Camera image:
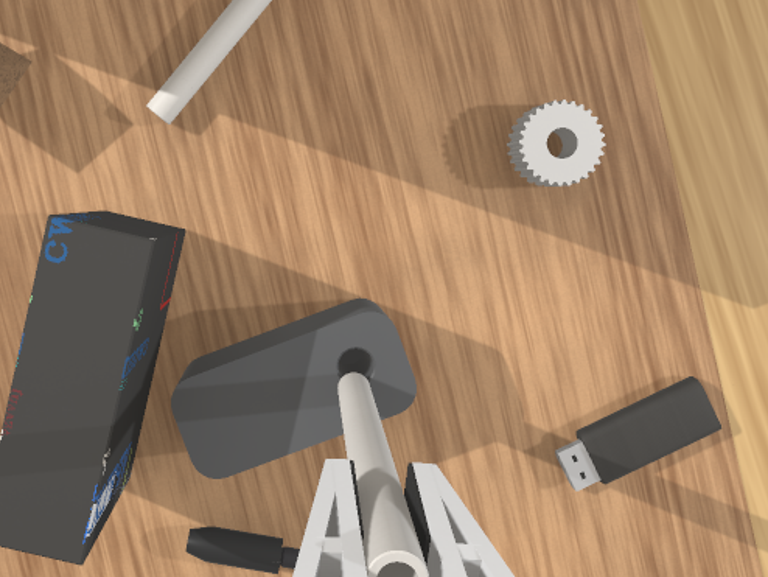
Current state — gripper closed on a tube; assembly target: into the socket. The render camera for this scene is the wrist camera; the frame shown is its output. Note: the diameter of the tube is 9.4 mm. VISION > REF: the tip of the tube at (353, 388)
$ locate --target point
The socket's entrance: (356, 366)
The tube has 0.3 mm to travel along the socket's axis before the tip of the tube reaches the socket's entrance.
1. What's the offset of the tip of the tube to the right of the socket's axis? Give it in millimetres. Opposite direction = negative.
-0.7

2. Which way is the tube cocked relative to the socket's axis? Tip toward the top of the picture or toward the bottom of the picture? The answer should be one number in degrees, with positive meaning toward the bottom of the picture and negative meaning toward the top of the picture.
0

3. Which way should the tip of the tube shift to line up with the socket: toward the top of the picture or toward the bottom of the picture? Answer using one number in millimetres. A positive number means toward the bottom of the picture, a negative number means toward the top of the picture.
-6.3

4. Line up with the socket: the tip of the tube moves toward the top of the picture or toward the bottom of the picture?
Up

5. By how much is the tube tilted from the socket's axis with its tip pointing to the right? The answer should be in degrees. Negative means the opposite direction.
2

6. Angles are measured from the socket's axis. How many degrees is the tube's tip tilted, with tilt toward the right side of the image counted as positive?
2°
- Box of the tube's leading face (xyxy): [337, 372, 369, 404]
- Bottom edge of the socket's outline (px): (356, 384)
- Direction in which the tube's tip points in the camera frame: [0.05, -0.04, 1.00]
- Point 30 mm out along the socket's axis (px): (367, 393)
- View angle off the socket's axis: 14°
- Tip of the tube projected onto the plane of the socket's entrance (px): (353, 388)
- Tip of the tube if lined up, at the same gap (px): (356, 367)
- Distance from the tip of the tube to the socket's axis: 6.3 mm
